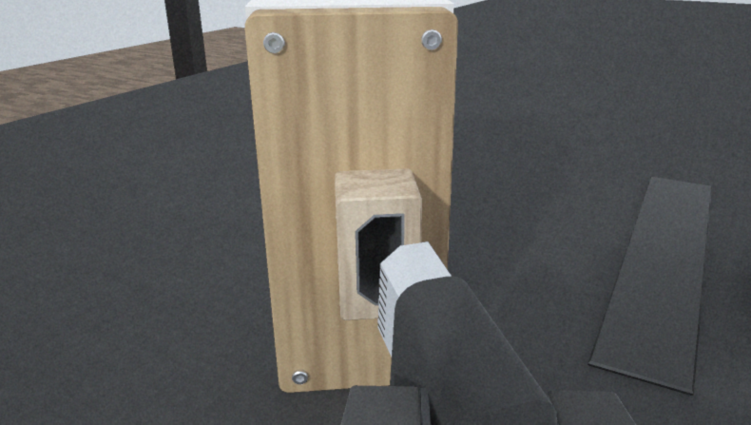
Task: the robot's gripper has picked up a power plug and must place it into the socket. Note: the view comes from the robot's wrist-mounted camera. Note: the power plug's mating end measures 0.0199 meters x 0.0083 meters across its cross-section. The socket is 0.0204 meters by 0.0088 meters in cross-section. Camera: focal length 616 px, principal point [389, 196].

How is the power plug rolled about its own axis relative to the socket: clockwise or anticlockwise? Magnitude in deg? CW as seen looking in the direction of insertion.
Clockwise, 2°
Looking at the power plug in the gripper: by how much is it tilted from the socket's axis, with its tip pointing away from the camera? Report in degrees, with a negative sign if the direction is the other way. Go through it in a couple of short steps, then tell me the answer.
Tip at [401, 291]
20 mm back along its center line: [445, 372]
If it were straight, that would be at [417, 366]
The difference has a component of 14.4 px further from the camera
At about 5.33 px/mm, that's 14.4 / 5.33 = 2.7 mm
Its rear end leans asin(2.7 / 20) = 8° that way, so its tip points nearer to the camera
Answer: -8
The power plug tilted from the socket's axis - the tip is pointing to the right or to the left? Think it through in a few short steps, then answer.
Tip at [401, 291]
20 mm back along its center line: [445, 372]
If it were straight, that would be at [417, 366]
The difference has a component of 27.3 px to the right
At about 6.76 px/mm, that's 27.3 / 6.76 = 4.0 mm
Its rear end leans asin(4.0 / 20) = 12° that way, so its tip points to the left
Answer: Left
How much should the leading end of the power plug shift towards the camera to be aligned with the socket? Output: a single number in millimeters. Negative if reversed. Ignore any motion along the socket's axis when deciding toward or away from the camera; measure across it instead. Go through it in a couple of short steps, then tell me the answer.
Tip at [401, 291], socket at [380, 261]
Gap along the axis ≈ 18.8 mm
Pushed straight in, it lands at [390, 241]
Its miss has a component of 17.9 px nearer to the camera
Scale that way ≈ 4.26 px/mm
Offset = 17.9 / 4.26 = 4.2 mm
Answer: -4.2
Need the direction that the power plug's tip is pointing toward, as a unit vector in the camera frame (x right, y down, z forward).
[-0.32, -0.48, 0.82]
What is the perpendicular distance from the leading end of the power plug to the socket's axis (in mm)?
5.1 mm
